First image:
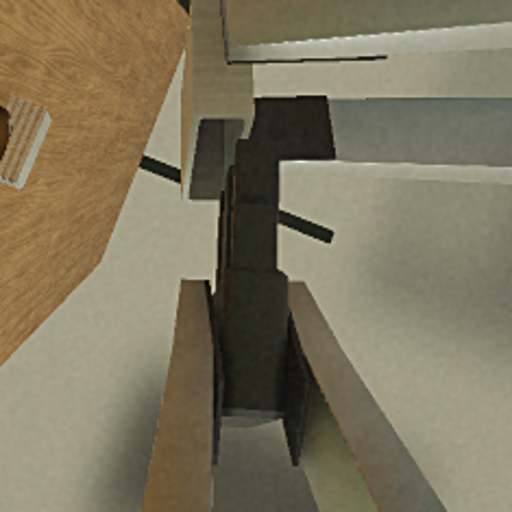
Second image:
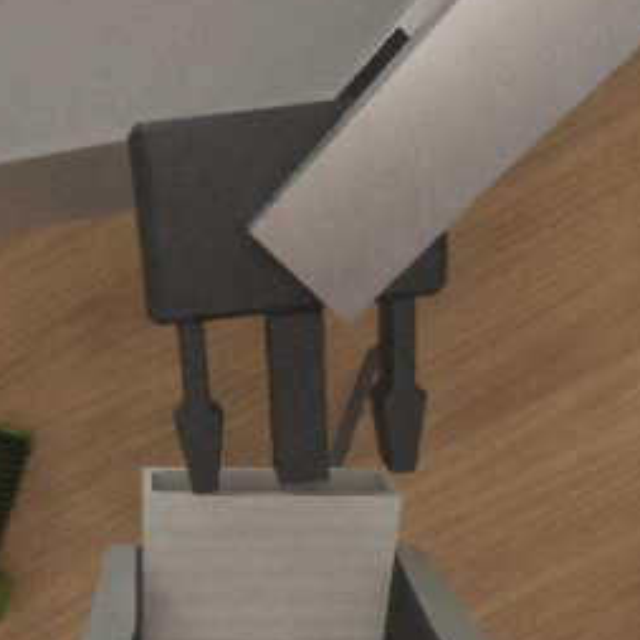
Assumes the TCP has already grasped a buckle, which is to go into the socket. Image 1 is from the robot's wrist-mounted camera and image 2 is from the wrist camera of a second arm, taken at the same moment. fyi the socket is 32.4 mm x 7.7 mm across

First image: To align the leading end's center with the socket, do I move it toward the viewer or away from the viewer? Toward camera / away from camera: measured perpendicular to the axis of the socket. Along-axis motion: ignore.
Away

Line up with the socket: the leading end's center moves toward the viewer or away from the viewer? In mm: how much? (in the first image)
Away, 2.7 mm

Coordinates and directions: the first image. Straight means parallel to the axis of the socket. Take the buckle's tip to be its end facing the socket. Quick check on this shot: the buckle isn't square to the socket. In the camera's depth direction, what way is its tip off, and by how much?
Toward the camera, 6°

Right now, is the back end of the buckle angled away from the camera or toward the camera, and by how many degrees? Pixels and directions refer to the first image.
Away from the camera, 6 degrees

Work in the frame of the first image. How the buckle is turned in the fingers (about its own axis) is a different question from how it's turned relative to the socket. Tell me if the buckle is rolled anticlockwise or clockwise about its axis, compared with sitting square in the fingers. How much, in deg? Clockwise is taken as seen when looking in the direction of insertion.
0°

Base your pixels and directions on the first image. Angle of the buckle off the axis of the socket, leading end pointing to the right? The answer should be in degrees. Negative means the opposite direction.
+4

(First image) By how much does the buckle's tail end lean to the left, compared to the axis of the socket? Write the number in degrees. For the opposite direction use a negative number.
+4

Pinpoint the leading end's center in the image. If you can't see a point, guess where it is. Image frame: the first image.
(247, 171)

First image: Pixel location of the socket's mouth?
(213, 163)

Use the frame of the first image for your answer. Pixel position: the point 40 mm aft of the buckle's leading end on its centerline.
(239, 396)

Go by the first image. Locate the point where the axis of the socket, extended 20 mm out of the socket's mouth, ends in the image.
(215, 264)

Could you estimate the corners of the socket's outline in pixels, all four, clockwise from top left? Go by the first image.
(200, 117), (246, 118), (225, 200), (187, 200)

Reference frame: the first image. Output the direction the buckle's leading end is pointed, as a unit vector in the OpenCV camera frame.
[0.07, -0.96, 0.26]

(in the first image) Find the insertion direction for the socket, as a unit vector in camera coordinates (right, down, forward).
[0.01, -0.93, 0.36]

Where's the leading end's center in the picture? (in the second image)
(300, 474)

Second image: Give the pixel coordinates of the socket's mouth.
(267, 481)

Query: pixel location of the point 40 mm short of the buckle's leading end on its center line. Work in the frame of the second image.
(285, 147)

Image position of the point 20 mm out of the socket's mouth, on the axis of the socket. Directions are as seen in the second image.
(276, 338)

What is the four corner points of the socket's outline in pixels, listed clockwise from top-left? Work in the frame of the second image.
(151, 471), (377, 471), (390, 492), (151, 492)

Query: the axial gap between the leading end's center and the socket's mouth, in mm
3.3 mm

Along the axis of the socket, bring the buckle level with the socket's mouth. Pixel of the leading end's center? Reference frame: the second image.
(298, 497)

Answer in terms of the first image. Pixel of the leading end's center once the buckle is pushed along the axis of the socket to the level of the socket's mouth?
(246, 155)

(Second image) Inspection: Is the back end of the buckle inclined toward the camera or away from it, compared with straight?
The back end is inclined 2° away from the camera.

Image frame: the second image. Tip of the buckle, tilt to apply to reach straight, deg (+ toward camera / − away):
-2°

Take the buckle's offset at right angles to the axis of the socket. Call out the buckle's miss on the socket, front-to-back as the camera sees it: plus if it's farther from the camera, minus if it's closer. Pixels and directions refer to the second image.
-4.9 mm
